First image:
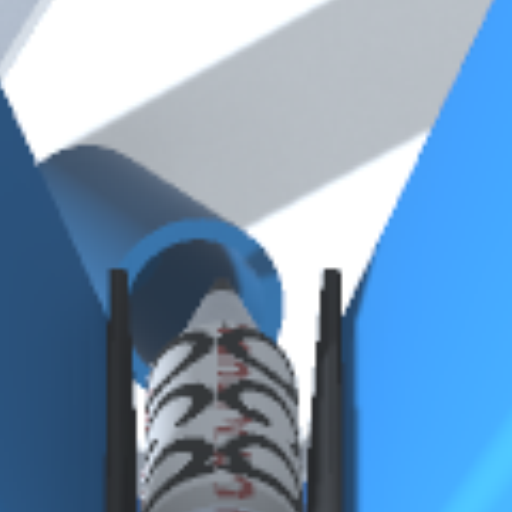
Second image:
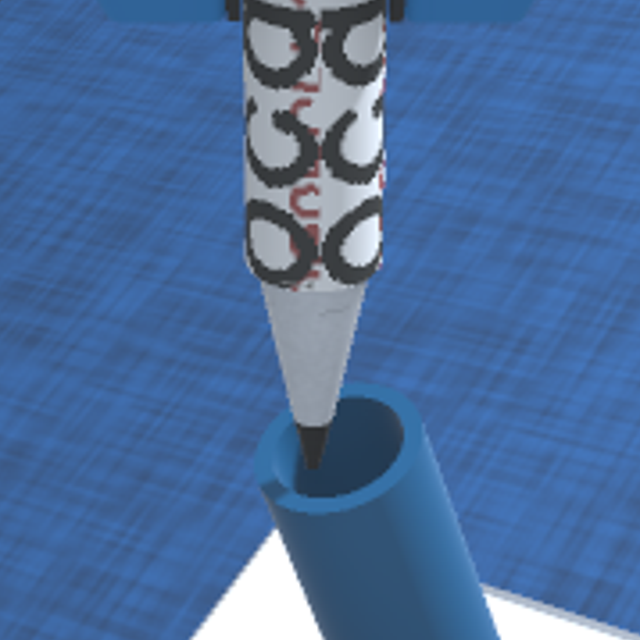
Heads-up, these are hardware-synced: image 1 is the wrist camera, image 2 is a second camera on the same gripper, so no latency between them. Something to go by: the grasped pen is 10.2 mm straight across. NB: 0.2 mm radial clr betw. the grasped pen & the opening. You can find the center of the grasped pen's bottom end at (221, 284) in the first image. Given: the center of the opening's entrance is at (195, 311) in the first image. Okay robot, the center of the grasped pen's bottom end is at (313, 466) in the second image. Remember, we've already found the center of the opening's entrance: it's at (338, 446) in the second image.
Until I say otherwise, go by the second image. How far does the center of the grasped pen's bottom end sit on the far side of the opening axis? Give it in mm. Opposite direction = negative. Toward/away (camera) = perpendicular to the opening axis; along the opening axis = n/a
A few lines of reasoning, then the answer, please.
The second image: leading end at (313, 466), opening at (338, 446)
The first image: leading end at (221, 284), opening at (195, 311)
Let g be the gap along the axis, d the offset away from the second image's camera, and s the offset to the right in the second image
s ≈ -2.4 mm
In the second image it looks -0.7 mm out along the axis: 0.73 g + 0.68 d + 0.01 s = -0.7
In the first image it looks -2.7 mm across the axis (down is positive): 0.58 d + 0.81 s = -2.7
Solving: g = 0.3 mm, d = -1.3 mm
So: -1.3

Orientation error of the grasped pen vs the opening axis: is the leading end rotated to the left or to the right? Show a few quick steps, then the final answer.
Leading end at (313, 466)
30 mm back along its center line: (314, 119)
If it were straight, that would be at (197, 174)
The difference has a component of 130.3 px to the right
At about 13.87 px/mm, that's 130.3 / 13.87 = 9.4 mm
Its rear end leans asin(9.4 / 30) = 18° that way, so its leading end points to the left
So: left

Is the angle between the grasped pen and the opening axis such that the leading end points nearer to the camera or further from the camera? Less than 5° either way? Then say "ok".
nearer

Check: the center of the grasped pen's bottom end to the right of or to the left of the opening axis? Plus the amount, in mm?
2.4 mm left
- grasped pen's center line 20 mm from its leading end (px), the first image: (222, 401)
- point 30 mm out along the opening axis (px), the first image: (322, 409)
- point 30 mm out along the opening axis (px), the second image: (225, 155)
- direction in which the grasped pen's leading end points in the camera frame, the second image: [0.00, 0.93, 0.36]
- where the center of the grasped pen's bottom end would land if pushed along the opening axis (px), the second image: (314, 469)
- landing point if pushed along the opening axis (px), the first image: (220, 283)
